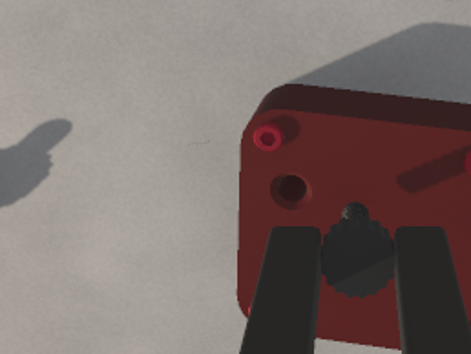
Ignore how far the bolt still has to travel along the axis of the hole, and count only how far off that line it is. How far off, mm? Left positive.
-13 mm
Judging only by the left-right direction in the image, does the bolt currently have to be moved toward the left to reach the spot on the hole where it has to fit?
Yes
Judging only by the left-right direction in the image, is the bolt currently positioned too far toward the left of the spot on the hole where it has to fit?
No
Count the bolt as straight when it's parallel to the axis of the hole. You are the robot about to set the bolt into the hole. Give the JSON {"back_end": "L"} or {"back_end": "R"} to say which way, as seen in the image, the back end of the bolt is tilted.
{"back_end": "R"}
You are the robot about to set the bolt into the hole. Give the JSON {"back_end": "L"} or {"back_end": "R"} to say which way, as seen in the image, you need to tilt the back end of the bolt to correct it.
{"back_end": "L"}
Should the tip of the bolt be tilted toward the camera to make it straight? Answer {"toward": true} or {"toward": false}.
{"toward": true}
